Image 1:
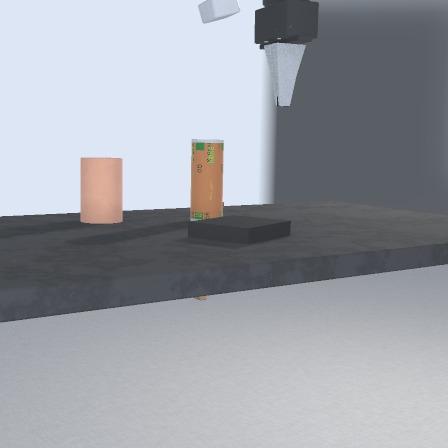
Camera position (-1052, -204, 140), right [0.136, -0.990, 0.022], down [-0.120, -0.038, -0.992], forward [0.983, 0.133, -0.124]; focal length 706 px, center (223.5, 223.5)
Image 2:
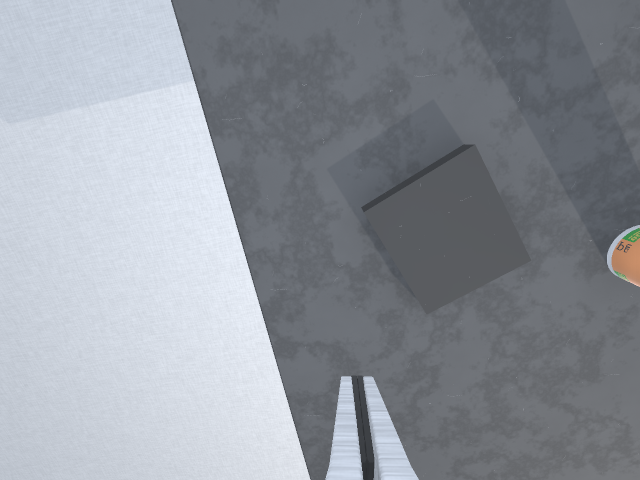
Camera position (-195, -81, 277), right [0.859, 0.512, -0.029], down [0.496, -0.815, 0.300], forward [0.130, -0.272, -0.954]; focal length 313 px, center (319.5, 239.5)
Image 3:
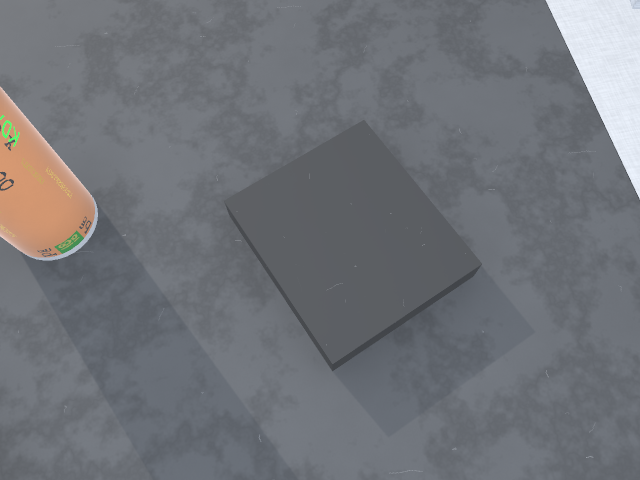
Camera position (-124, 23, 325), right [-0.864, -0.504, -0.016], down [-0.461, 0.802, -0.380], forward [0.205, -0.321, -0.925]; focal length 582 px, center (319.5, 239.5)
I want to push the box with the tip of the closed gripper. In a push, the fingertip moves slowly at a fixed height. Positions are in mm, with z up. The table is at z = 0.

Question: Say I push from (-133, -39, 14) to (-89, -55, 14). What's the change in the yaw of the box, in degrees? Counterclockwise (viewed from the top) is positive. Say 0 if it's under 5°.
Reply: -13
